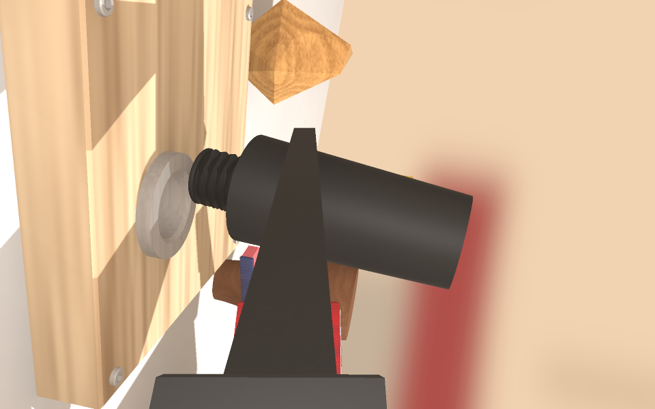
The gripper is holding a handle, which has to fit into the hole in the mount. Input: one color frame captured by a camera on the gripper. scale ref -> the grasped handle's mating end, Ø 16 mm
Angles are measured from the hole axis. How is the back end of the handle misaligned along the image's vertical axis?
Tilted down
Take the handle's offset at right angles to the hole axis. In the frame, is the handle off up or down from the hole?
up
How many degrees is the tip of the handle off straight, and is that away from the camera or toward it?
4°, away from the camera
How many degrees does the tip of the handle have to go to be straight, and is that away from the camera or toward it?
4°, toward the camera
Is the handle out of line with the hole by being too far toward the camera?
No
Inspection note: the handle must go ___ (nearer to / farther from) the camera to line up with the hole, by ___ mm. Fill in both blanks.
Nearer to, 8.0 mm
